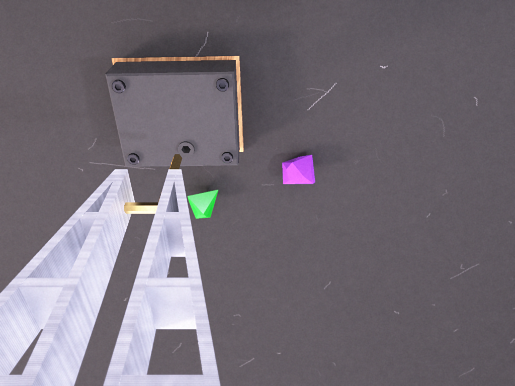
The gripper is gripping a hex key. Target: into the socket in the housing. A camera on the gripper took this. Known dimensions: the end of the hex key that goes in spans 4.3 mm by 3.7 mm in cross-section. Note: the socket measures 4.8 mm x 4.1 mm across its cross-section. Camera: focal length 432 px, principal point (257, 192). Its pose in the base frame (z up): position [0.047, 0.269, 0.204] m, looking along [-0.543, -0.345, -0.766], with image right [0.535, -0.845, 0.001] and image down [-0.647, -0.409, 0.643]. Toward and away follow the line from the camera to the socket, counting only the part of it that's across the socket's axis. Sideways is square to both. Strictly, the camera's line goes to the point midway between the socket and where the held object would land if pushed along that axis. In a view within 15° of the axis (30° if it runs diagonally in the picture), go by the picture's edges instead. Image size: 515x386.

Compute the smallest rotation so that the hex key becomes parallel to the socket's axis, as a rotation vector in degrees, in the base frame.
[0, 0, 0]

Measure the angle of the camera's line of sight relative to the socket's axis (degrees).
29.6

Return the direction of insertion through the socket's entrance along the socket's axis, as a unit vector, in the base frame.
[-0.09, -0.06, -0.99]

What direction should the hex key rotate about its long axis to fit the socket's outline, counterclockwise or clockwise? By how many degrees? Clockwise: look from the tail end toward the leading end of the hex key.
Unclear from this view: somewhere between 19.0° clockwise and 12.0° counterclockwise. A closer look or another angle would help.

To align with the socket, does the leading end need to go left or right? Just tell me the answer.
right

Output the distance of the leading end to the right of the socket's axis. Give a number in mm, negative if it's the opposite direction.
-2.6

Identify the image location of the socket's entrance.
(186, 149)

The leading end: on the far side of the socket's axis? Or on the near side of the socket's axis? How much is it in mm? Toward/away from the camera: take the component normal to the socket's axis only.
5.6 mm to the near side

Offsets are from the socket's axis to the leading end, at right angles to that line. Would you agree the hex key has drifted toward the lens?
Yes

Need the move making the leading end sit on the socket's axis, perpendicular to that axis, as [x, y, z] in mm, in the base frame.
[-4.9, -3.7, 0.7]

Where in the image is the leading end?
(177, 157)

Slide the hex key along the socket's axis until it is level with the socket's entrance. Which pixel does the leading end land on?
(183, 138)

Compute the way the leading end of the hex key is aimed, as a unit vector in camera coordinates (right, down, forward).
[0.00, -0.56, 0.83]

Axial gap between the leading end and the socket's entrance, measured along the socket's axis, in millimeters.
19.2 mm

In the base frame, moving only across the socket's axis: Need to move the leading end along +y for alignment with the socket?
no
